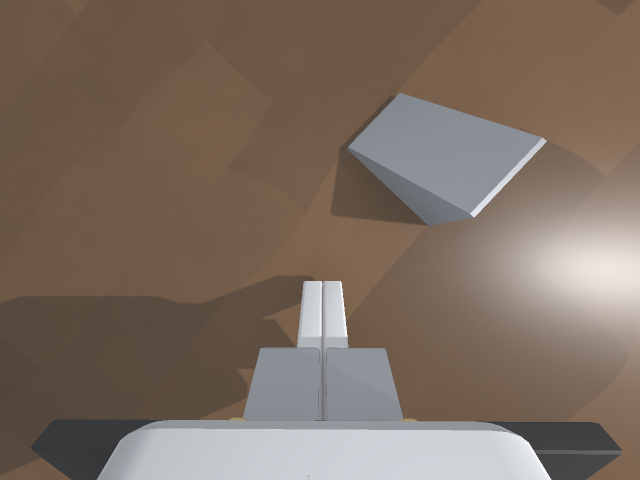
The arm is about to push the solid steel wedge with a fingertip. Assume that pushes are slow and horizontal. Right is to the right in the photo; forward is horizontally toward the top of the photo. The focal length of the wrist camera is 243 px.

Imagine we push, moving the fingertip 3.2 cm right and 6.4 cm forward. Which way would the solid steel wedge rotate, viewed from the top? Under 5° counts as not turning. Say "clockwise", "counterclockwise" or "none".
clockwise

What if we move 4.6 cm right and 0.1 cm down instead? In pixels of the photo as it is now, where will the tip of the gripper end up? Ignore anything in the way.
(419, 287)

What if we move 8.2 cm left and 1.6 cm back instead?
(150, 320)

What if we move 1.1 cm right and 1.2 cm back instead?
(345, 313)

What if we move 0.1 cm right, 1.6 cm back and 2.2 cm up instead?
(325, 339)

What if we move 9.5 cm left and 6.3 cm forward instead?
(127, 157)

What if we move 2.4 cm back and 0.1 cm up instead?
(322, 339)

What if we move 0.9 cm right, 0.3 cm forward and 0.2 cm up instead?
(341, 282)
